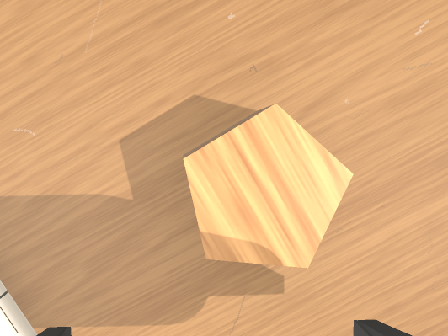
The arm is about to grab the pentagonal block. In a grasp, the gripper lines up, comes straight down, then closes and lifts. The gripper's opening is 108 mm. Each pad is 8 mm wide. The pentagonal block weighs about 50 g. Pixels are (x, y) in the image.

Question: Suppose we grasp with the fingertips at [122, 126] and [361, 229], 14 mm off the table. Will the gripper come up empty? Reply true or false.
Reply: false
